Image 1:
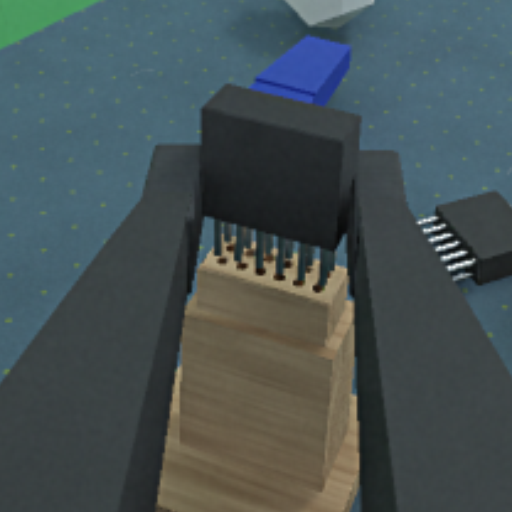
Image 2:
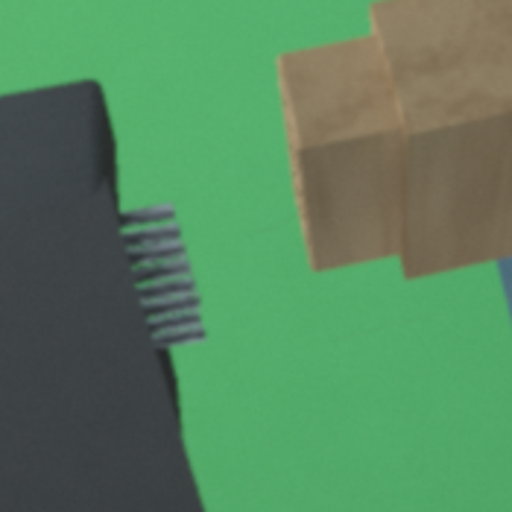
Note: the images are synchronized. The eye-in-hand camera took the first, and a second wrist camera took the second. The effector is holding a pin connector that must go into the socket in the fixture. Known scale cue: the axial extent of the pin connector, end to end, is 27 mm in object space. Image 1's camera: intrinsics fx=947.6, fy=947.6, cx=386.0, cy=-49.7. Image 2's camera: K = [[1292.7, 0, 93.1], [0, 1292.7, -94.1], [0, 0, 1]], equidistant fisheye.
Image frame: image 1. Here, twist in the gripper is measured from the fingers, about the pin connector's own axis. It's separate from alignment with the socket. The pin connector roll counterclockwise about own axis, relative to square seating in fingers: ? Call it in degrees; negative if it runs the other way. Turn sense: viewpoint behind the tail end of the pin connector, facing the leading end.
-21

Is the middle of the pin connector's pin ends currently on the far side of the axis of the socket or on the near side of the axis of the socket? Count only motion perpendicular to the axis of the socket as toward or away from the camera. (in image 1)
near side
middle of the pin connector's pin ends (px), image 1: x=273, y=261
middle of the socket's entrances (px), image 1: x=274, y=267
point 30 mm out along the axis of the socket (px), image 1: x=281, y=116
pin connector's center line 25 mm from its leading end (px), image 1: x=281, y=123
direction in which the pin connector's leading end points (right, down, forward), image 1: [-0.09, 0.93, 0.36]
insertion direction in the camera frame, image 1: [-0.09, 0.93, 0.37]
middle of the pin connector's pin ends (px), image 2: x=191, y=275
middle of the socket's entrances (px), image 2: x=294, y=171
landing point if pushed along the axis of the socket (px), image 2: x=314, y=251
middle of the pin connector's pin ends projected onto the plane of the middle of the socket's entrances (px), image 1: x=271, y=315

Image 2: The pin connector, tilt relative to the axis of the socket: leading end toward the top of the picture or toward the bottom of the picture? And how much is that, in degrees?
0°
